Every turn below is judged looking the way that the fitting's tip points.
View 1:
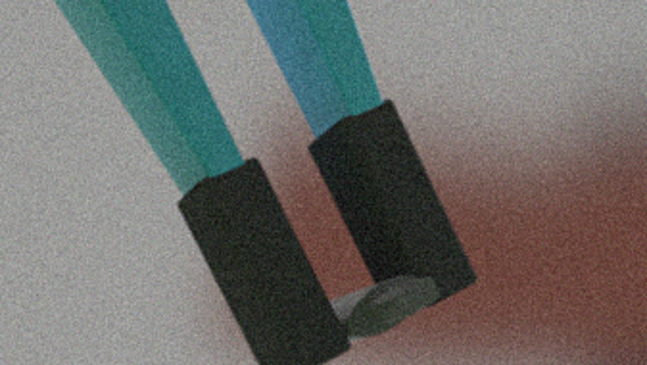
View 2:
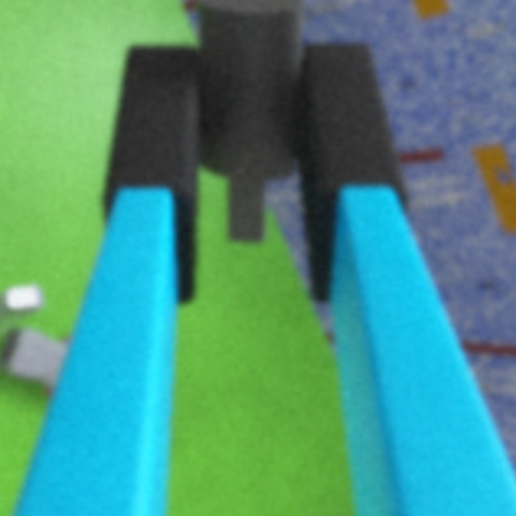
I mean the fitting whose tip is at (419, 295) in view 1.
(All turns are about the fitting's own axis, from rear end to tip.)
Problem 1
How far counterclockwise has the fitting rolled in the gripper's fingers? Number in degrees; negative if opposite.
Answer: -7
